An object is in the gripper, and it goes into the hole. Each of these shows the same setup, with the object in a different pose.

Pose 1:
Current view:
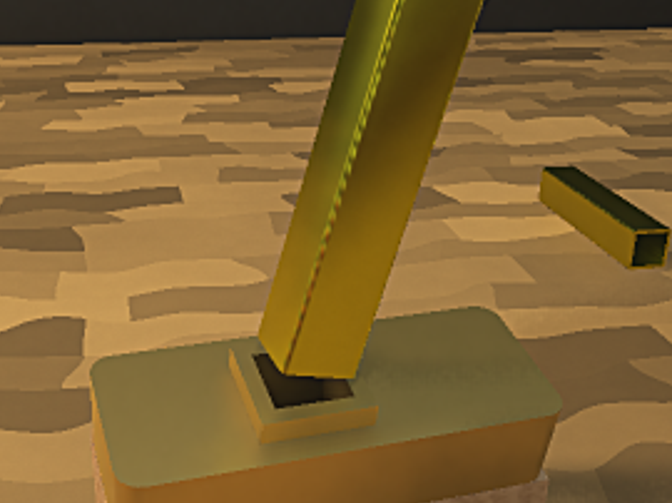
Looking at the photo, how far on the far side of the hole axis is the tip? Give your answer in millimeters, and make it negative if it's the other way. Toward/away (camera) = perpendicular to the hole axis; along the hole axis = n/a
2.5

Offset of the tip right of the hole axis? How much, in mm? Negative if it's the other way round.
0.1

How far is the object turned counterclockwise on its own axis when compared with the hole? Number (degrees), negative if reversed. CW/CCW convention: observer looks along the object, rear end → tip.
1

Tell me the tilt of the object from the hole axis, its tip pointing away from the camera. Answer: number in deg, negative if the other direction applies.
-15

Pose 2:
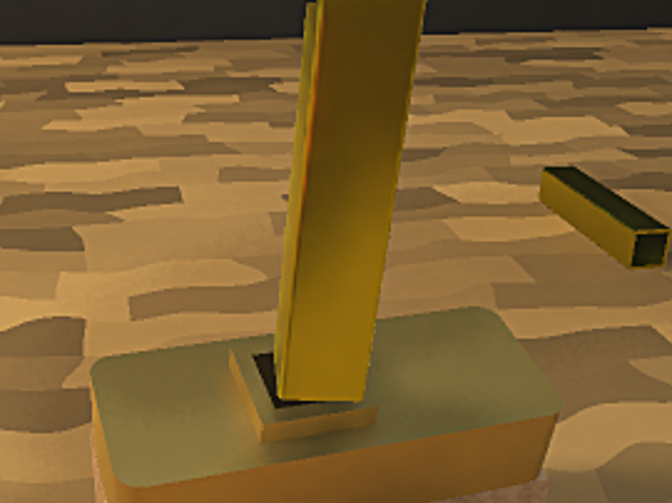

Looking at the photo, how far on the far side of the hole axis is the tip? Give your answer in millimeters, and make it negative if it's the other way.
-7.7

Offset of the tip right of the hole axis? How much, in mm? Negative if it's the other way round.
3.6

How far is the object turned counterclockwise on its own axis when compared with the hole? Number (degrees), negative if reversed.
-14

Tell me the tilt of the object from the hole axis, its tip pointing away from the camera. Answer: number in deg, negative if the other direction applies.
-6

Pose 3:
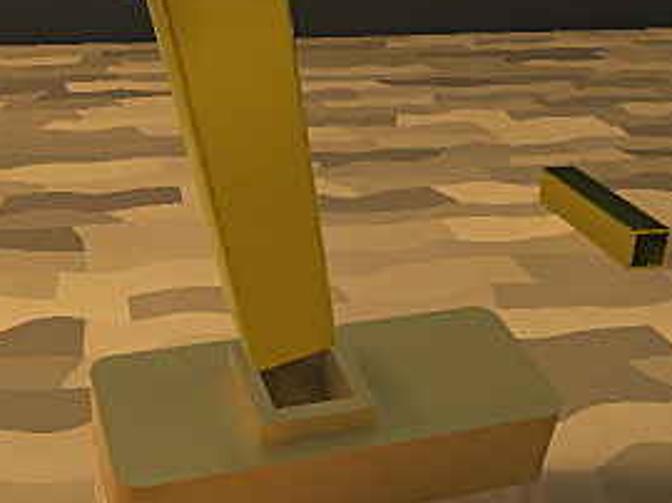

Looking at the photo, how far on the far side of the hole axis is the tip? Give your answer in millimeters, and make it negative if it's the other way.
-10.3

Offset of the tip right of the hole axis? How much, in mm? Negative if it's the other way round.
-5.9

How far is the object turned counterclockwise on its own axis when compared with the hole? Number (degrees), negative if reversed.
1

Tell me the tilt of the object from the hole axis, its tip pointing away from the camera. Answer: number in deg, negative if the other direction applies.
14
